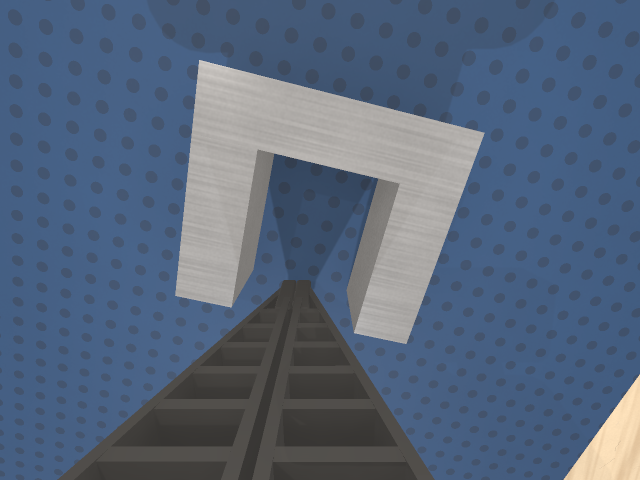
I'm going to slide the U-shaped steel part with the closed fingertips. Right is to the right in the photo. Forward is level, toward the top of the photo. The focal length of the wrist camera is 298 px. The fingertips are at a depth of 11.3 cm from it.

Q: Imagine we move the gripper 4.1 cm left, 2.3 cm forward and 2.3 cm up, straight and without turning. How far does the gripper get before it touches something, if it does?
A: About 1.0 cm
